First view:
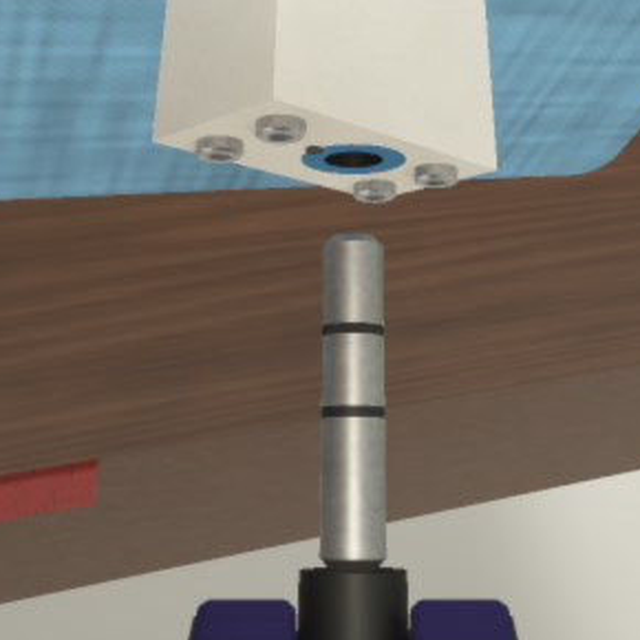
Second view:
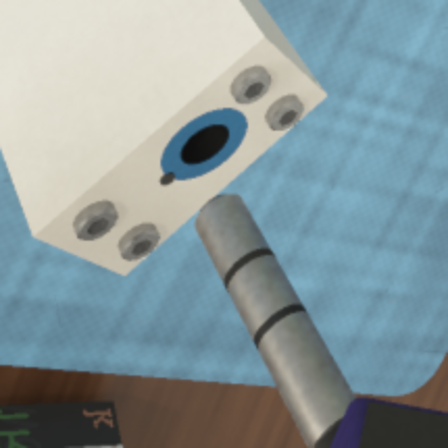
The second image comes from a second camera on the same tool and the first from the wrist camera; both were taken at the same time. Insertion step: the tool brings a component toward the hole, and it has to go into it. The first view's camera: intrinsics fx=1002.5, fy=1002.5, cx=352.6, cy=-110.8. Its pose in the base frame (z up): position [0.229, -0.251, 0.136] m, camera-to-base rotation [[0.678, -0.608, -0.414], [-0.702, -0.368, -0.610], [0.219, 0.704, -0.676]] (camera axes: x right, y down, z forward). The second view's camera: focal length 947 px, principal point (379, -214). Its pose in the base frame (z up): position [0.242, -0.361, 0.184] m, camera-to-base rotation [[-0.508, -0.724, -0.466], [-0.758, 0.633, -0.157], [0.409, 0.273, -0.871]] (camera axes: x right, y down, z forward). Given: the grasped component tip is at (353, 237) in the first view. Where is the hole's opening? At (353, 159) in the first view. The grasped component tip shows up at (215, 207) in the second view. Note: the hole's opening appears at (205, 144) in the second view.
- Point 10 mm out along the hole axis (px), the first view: (353, 249)
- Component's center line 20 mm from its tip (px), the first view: (353, 447)
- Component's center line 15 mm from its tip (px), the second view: (273, 313)
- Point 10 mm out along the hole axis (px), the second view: (239, 204)
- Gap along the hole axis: 9.3 mm
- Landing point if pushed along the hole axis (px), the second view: (184, 150)
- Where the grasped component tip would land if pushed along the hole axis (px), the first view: (353, 152)
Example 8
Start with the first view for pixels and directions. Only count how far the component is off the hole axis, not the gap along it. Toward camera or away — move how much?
2.9 mm away from the camera.
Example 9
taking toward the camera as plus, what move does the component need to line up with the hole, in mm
-2.9 mm
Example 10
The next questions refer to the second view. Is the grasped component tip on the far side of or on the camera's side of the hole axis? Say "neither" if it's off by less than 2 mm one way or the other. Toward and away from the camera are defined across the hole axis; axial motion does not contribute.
neither
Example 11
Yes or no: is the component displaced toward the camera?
Yes
